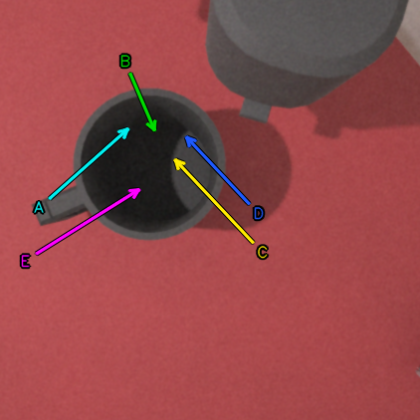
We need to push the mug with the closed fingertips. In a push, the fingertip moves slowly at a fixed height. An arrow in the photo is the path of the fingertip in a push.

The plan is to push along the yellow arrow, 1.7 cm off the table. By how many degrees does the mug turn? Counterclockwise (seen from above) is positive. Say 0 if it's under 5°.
33
